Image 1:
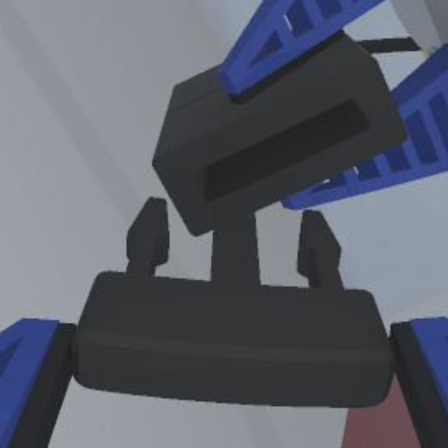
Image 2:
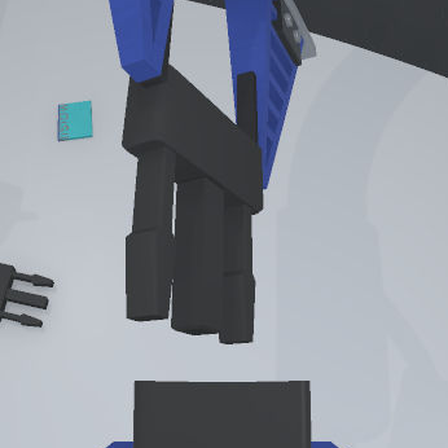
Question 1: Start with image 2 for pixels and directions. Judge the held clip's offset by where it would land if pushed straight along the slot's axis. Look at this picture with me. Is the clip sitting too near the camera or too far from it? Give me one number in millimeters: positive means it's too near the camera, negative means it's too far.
-12.0 mm
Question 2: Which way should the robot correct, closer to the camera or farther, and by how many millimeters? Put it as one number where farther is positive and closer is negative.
-12.0 mm
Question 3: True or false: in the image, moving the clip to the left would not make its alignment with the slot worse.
False
